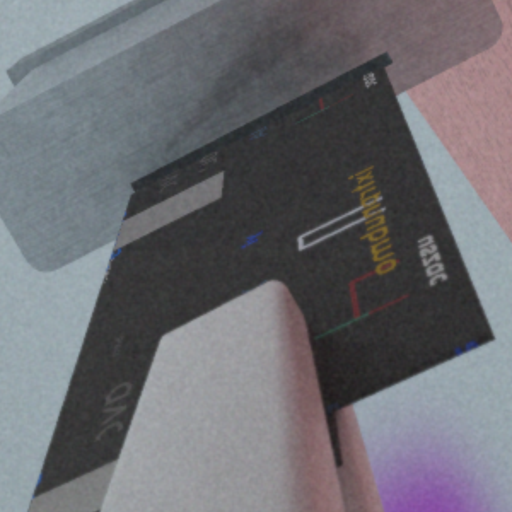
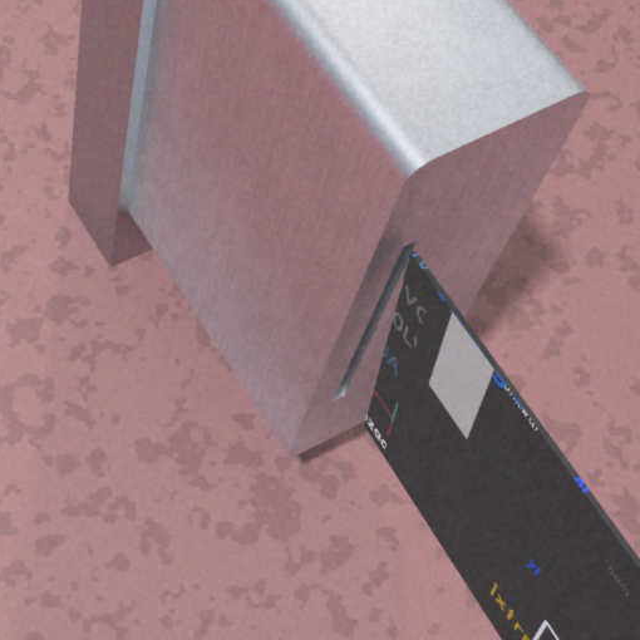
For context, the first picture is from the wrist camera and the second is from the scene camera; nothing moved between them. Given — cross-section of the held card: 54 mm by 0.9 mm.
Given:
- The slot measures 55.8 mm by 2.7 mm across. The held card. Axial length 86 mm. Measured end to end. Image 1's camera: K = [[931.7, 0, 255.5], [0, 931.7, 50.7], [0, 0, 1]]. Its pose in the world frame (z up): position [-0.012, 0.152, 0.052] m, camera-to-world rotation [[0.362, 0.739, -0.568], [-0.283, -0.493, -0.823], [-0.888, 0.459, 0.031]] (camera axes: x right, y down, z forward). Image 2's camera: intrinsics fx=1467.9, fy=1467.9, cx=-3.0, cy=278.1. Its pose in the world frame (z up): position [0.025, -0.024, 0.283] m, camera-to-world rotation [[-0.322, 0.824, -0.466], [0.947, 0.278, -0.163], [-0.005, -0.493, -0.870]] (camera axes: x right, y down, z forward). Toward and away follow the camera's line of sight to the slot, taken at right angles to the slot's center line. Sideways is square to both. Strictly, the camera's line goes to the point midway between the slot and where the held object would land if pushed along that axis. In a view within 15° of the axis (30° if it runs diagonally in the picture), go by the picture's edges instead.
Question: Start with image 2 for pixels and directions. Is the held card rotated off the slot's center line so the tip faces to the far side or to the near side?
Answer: Far side
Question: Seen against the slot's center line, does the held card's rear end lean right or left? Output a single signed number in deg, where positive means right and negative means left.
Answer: -1
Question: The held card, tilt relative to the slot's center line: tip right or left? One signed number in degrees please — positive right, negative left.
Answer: 1
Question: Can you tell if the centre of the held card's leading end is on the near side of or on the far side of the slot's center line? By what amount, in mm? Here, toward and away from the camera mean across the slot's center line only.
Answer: Near side, 1.4 mm
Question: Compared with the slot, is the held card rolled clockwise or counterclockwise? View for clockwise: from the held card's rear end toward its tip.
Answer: Counterclockwise
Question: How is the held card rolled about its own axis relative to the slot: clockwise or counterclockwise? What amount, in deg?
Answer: Counterclockwise, 2°
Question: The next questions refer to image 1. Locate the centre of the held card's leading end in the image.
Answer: (255, 133)
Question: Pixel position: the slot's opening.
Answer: (261, 123)
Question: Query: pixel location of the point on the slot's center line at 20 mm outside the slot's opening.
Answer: (267, 151)
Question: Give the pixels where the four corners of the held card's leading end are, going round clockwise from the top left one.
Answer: (137, 190), (376, 69), (378, 73), (139, 194)
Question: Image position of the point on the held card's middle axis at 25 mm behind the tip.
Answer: (253, 189)
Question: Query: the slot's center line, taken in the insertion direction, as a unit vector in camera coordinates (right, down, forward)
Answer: [-0.05, -0.16, 0.99]
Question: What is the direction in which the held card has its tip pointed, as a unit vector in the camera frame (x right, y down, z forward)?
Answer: [0.01, -0.28, 0.96]
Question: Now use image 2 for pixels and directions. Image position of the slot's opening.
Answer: (370, 328)
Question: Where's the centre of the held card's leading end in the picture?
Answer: (386, 345)
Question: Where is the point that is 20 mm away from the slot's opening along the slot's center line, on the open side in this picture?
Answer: (440, 425)
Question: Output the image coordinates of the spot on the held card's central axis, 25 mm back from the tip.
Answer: (470, 467)
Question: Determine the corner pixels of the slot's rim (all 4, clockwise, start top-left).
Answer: (403, 247), (417, 240), (344, 395), (332, 401)
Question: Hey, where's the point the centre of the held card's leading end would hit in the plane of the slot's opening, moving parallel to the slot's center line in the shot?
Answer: (372, 324)
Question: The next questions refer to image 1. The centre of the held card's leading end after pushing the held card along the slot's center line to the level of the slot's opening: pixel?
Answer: (254, 127)
